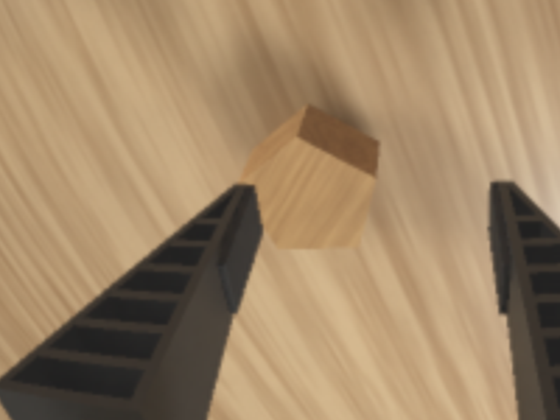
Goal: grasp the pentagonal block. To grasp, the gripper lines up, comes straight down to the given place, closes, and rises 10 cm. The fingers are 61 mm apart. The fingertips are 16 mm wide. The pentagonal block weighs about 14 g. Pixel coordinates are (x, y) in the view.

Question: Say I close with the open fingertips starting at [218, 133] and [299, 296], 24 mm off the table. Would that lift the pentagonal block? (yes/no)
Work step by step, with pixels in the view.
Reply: Way in: clear.
Between the pads: nothing. They close 3 mm short of it.
Answer: no
